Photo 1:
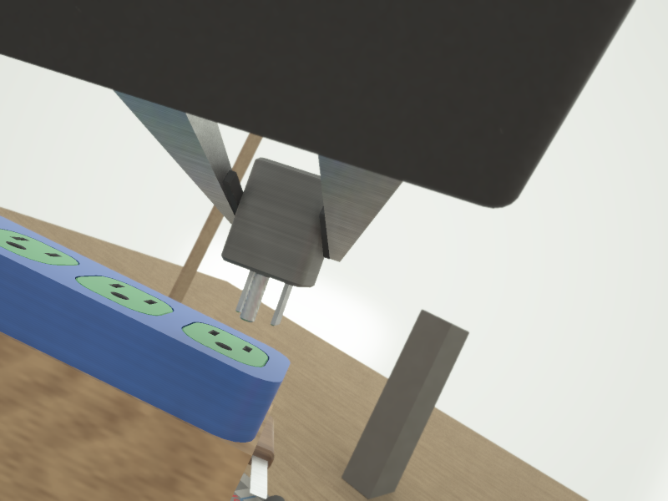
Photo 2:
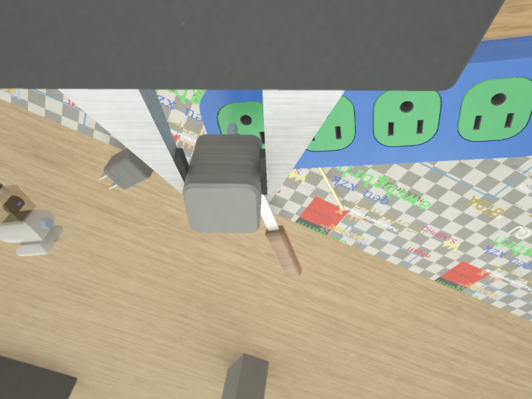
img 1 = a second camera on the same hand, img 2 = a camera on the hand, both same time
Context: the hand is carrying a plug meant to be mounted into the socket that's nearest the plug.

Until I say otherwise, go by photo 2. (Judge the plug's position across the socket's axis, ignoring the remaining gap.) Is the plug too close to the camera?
Yes.
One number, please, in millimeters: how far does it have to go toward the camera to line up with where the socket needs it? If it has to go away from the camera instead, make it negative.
-1.4 mm
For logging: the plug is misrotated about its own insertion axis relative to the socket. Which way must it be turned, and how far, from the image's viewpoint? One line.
counterclockwise 10 degrees
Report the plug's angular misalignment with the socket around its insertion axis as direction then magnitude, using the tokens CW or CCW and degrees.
CW 10
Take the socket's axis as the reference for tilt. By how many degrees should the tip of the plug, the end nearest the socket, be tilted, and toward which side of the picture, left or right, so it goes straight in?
6° to the right
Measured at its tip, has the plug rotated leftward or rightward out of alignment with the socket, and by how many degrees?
Leftward, 6°
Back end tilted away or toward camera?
toward
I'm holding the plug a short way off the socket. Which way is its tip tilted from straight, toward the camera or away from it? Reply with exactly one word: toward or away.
away
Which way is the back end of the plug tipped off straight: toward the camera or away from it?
The back end is tipped toward the camera.
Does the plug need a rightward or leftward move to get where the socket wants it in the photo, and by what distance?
Rightward, 5.6 mm
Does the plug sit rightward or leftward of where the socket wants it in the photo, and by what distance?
Leftward, 5.6 mm
